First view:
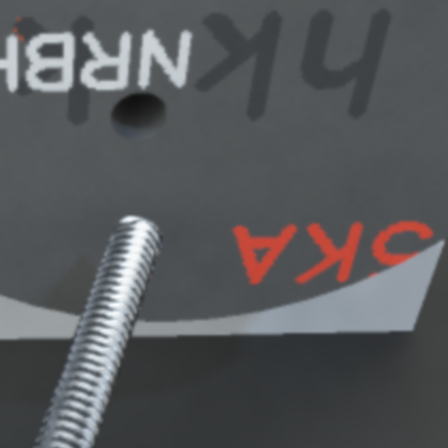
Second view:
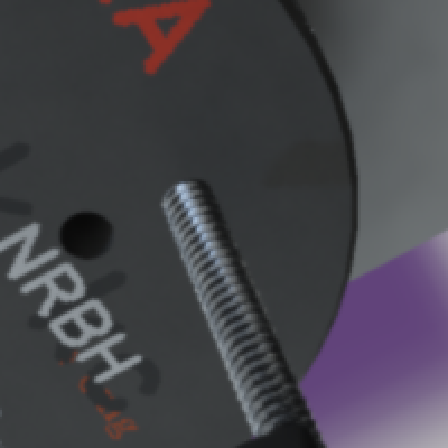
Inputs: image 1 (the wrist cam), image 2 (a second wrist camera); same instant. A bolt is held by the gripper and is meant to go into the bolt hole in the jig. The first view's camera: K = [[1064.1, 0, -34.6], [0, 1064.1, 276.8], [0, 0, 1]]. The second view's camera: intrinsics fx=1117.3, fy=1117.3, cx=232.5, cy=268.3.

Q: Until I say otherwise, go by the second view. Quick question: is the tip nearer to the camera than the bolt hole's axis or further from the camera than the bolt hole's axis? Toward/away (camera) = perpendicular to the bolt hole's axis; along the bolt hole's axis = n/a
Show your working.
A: The second view: tip at [186, 197], bolt hole at [86, 235]
The first view: tip at [138, 233], bolt hole at [138, 116]
Let g be the gap along the axis, d the offset away from the second view's camera, and s the offset to the right in the second view
s ≈ 11.7 mm
In the second view it looks -4.3 mm out along the axis: 0.5 g + 0.87 d - 0.08 s = -4.3
In the first view it looks 13.5 mm out along the axis: 0.57 g - 0.55 d + 0.61 s = 13.5
Solving: g = 4.8 mm, d = -6.6 mm
Final answer: nearer
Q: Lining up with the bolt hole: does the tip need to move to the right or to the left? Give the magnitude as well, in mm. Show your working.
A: Tip at [186, 197], bolt hole at [86, 235]
Gap along the axis ≈ 4.8 mm
Pushed straight in, it lands at [183, 177]
Its miss has a component of 100.9 px to the right
Scale that way ≈ 8.64 px/mm
Offset = 100.9 / 8.64 = 11.7 mm
Final answer: left, 11.7 mm
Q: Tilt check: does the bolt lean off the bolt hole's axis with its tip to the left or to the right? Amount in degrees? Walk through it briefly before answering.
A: Tip at [186, 197]
30 mm back along its center line: [276, 409]
If it were straight, that would be at [213, 354]
The difference has a component of 63.9 px to the right
At about 10.88 px/mm, that's 63.9 / 10.88 = 5.9 mm
Its rear end leans asin(5.9 / 30) = 11° that way, so its tip points to the left
Final answer: left, 11 degrees
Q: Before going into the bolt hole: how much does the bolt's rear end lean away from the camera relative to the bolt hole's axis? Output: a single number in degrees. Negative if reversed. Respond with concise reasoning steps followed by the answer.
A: Tip at [186, 197]
30 mm back along its center line: [276, 409]
If it were straight, that would be at [213, 354]
The difference has a component of 72.7 px further from the camera
At about 8.69 px/mm, that's 72.7 / 8.69 = 8.4 mm
Its rear end leans asin(8.4 / 30) = 16° that way, so its tip points nearer to the camera
Final answer: 16
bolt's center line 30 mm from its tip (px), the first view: [70, 427]
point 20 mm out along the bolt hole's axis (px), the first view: [162, 229]
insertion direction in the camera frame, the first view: [0.00, -0.67, 0.74]
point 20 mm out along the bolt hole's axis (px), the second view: [87, 332]
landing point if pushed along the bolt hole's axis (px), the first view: [134, 208]
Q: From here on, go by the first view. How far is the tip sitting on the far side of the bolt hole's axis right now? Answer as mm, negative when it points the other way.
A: 13.2
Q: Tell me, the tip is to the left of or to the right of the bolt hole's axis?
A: left
